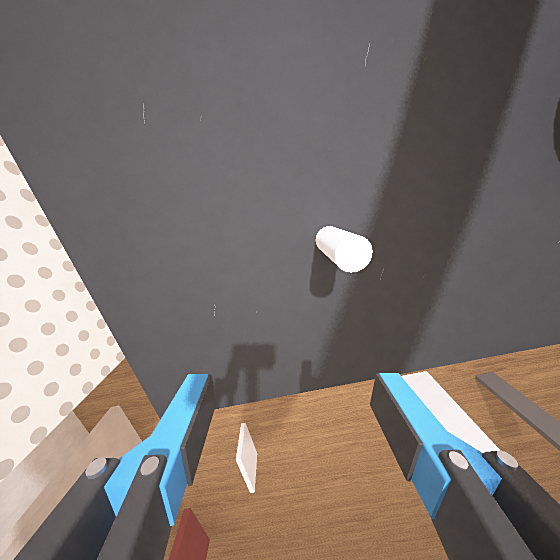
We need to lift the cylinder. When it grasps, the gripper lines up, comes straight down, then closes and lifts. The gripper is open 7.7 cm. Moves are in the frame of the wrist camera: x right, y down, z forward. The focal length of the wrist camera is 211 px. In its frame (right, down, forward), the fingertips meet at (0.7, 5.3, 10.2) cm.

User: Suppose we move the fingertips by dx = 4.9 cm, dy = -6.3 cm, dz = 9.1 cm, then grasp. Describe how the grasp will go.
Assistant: It slips out as the fingers close.

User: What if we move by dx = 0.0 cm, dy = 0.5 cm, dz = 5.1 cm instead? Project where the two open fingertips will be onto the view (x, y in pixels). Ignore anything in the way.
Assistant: (236, 360) and (341, 359)

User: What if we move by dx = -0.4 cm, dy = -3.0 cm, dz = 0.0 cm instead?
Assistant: (204, 328) and (364, 328)

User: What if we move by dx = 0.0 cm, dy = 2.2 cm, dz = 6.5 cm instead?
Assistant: (239, 375) and (336, 374)

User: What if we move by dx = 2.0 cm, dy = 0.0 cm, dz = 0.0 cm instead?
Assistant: (255, 390) and (413, 389)
